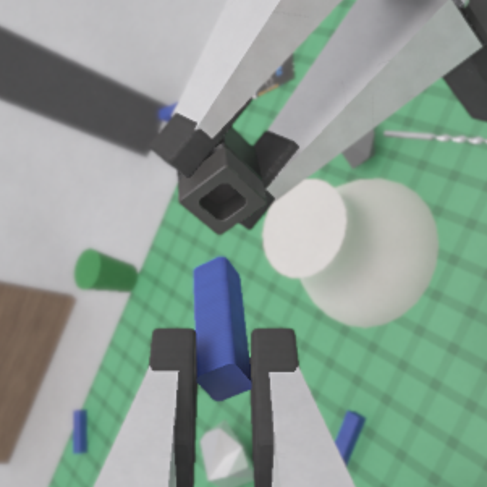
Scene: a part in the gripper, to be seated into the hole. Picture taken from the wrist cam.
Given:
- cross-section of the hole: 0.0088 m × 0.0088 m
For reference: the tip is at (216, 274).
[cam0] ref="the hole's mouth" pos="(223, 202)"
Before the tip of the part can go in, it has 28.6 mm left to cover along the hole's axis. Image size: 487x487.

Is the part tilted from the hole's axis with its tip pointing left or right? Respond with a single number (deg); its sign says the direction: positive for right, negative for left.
2
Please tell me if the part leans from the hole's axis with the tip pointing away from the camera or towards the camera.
away
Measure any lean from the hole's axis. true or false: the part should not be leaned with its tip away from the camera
true
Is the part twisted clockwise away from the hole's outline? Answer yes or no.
Yes
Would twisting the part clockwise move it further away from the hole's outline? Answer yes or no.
Yes
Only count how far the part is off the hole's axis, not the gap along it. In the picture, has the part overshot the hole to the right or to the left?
It has overshot to the left.
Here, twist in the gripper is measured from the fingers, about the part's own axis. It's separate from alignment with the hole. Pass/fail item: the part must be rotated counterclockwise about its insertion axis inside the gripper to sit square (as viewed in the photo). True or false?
False
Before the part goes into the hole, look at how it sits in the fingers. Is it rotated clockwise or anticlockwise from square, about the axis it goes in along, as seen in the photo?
It's rotated anticlockwise from square.
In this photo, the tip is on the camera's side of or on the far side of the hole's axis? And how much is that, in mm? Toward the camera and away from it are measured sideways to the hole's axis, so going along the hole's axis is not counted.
camera's side, 4.8 mm
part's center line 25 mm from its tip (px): (223, 369)
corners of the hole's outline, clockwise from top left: (196, 202), (225, 181), (249, 203), (221, 223)
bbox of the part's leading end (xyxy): [190, 253, 243, 294]
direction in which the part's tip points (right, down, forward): [-0.03, -0.61, 0.79]
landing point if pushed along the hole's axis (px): (206, 188)
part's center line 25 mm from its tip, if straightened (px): (228, 374)
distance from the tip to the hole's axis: 5.9 mm
